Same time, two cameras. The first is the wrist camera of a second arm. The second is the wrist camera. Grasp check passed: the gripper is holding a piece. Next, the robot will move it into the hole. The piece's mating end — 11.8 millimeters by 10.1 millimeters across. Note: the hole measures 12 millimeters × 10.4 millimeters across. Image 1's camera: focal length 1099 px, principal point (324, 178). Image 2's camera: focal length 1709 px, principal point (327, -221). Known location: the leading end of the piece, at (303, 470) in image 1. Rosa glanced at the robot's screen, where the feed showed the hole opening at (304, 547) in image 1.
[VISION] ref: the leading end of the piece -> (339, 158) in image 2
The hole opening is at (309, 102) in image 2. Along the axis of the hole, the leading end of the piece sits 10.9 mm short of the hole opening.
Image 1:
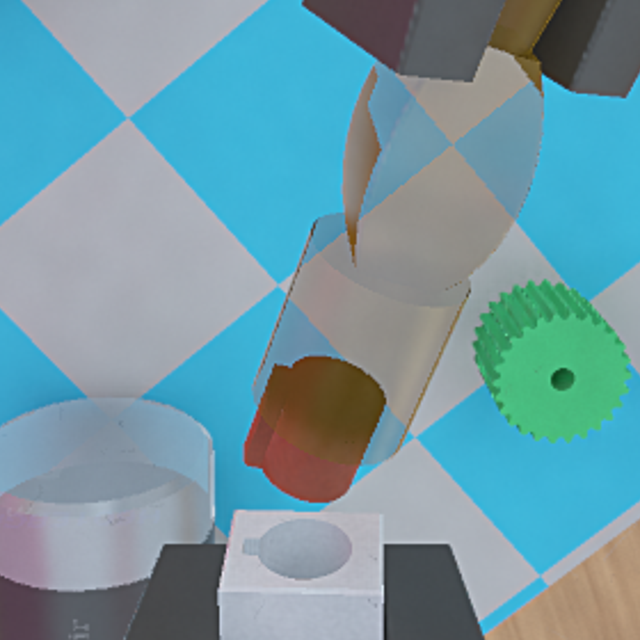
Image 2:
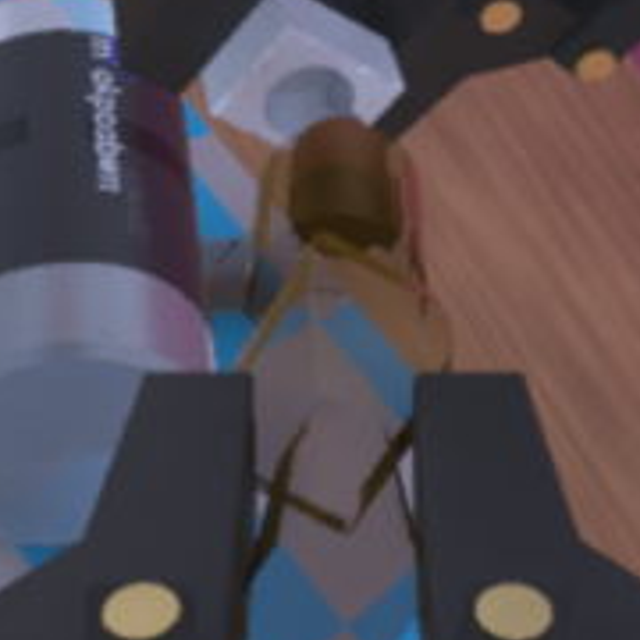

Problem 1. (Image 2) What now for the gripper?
Tilt the piece's back end 9° to the right and 18° away from the viewer, pivoting on its leading end. Turn it 8° clockwise, as seen from its back end. Shift the piece 1.3 mm to the left and 1.2 mm away from the viewer. Then slide it straight in.
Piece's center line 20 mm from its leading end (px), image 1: (368, 312)
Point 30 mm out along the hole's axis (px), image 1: (302, 295)
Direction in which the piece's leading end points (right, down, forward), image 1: [-0.32, 0.87, 0.37]
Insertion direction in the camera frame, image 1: [0.00, 0.95, 0.32]
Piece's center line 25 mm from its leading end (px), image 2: (337, 289)
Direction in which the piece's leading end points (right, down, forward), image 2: [0.02, -0.26, 0.97]
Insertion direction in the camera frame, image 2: [-0.20, -0.49, 0.85]
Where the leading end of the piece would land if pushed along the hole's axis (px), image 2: (318, 91)
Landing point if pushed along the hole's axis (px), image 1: (304, 558)
